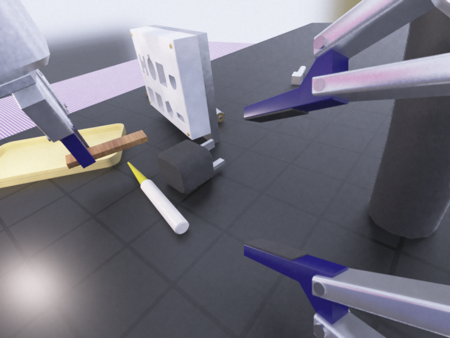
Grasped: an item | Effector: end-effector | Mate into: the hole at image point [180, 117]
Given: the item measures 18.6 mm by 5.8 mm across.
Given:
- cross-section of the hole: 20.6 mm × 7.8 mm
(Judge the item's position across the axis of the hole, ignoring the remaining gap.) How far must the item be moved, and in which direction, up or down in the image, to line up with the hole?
6 mm up
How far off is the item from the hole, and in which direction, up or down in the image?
6 mm down
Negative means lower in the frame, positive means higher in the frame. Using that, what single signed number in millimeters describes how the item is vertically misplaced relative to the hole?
-6 mm
